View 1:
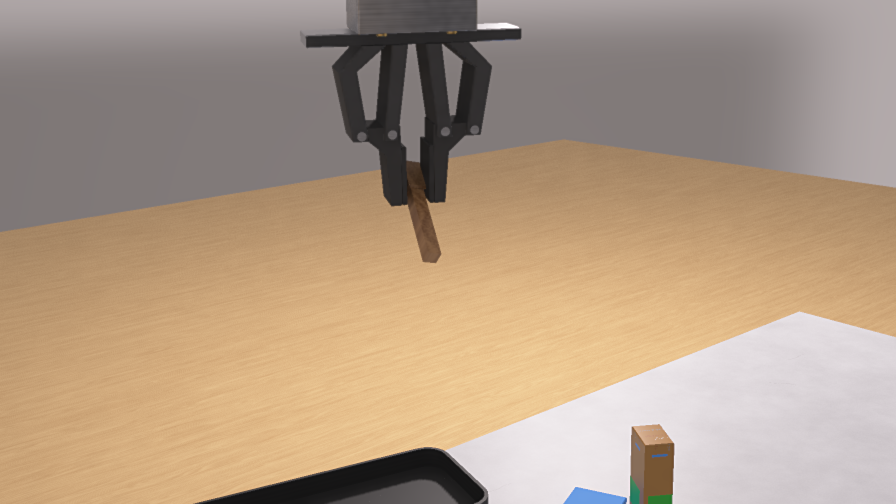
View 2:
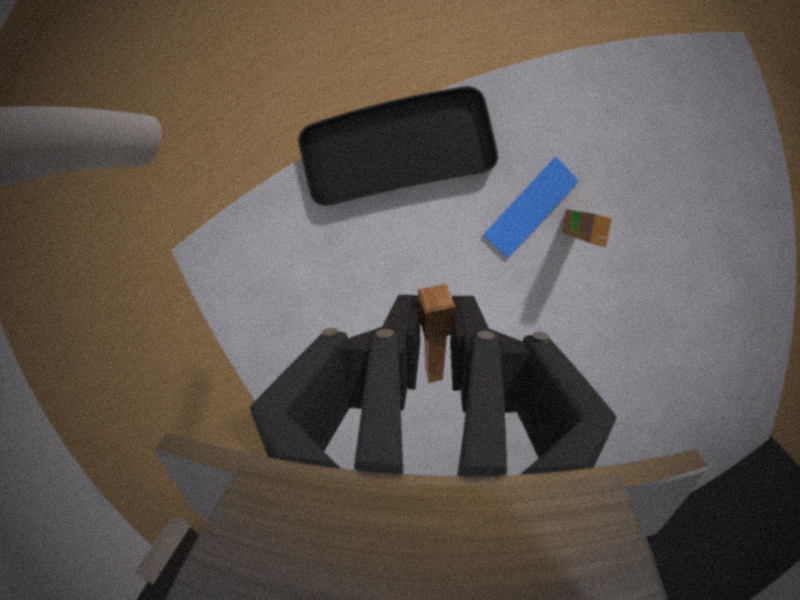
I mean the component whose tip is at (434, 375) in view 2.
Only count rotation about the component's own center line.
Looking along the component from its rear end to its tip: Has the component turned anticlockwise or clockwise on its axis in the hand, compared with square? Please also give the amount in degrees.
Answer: Anticlockwise, 16°

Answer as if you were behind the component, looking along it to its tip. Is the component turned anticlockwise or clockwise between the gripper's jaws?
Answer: Anticlockwise

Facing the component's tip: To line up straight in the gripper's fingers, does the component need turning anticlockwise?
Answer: Yes

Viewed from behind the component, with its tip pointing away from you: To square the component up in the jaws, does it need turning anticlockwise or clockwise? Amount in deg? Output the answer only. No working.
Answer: Clockwise, 16°

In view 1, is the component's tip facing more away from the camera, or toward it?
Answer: Toward
